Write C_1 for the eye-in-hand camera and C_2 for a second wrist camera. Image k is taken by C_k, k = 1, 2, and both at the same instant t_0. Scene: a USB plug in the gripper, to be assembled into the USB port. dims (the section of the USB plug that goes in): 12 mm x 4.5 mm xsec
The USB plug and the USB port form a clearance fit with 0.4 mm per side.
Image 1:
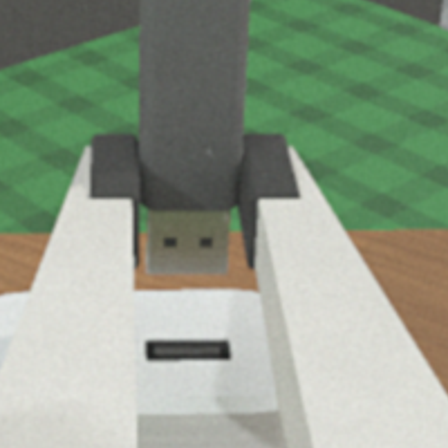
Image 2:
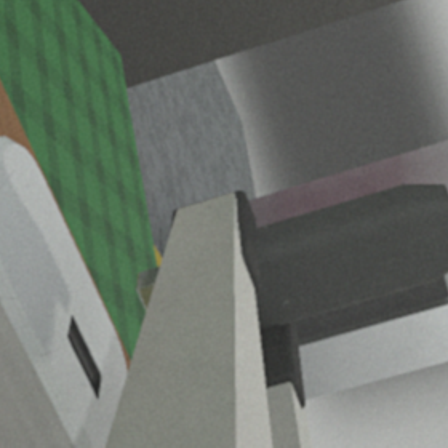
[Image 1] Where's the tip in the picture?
(186,267)

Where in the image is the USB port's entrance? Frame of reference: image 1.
(187,350)

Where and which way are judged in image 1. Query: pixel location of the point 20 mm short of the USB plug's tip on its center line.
(189,148)

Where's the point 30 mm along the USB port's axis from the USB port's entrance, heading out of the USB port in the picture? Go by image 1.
(193,172)

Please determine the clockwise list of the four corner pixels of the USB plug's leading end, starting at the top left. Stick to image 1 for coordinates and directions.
(145,258), (225,258), (227,275), (146,275)

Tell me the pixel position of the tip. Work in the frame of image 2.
(150,310)

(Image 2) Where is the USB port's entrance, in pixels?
(85,357)

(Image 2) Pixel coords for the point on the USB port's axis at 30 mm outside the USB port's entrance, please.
(270,303)

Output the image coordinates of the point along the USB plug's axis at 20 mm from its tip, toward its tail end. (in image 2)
(269,275)

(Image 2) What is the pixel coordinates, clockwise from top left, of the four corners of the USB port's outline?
(71,313), (102,376), (98,401), (66,337)

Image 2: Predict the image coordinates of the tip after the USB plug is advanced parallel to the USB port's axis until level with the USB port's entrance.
(90,327)

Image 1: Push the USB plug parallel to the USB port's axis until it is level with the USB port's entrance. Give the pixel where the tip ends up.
(184,323)

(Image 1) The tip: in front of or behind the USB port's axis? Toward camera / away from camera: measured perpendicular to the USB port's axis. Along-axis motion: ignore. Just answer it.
behind

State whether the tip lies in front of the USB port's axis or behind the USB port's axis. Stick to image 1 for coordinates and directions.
behind

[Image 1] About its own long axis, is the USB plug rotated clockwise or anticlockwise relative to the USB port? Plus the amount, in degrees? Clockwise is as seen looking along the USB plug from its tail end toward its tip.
clockwise, 1 deg

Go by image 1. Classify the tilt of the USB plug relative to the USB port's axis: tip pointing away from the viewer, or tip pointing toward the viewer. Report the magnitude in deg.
0 deg

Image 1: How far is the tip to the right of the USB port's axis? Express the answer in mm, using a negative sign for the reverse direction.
-1
